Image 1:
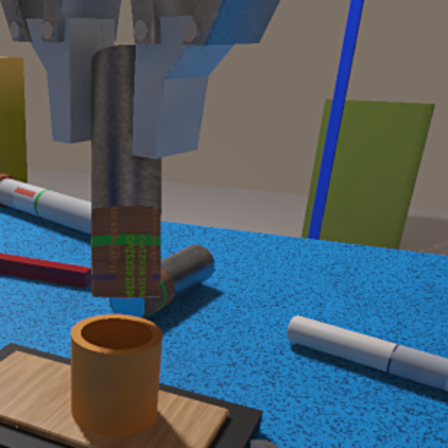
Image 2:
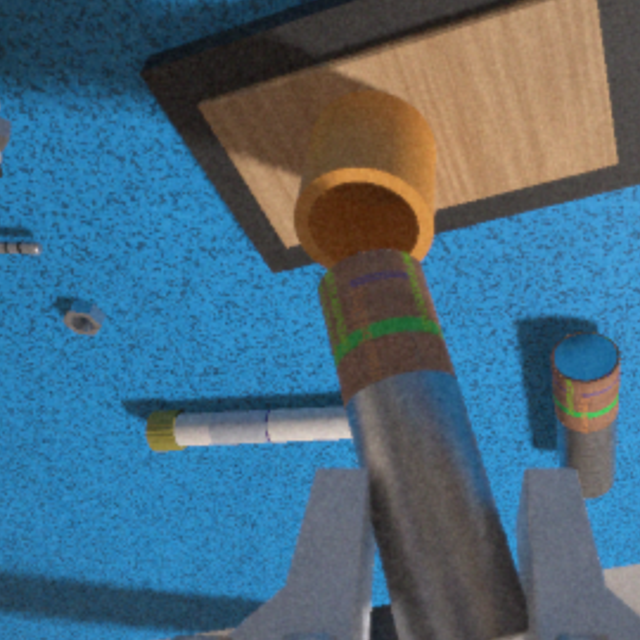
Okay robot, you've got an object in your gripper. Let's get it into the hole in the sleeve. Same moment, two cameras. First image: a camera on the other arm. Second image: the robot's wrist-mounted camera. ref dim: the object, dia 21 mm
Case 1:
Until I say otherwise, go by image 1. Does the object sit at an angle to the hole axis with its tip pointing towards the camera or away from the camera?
towards
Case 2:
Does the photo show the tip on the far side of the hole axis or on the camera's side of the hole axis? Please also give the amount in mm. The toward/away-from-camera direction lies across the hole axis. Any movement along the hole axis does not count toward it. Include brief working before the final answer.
Image 1: tip at [125, 297], hole at [116, 332]
Image 2: tip at [370, 281], hole at [364, 228]
Let g be the gap along the axis, d the offset away from image 1's camera, and s the offset to the right in image 1
s ≈ 2.4 mm
In image 1 it looks 10.8 mm out along the axis: 0.9 g + 0.43 d = 10.8
In image 2 it looks 2.5 mm across the axis (right is positive): 0.8 d - 0.6 s = 2.5
Solving: g = 9.6 mm, d = 4.9 mm
=> far side, 4.9 mm
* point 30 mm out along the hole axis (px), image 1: [120, 236]
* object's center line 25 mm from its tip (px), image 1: [126, 213]
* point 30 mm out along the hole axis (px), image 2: [350, 339]
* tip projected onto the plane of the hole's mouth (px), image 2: [374, 249]
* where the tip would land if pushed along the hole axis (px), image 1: [124, 326]
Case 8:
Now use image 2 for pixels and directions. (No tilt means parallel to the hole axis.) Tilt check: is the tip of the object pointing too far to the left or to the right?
left
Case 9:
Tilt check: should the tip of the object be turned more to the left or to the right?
right
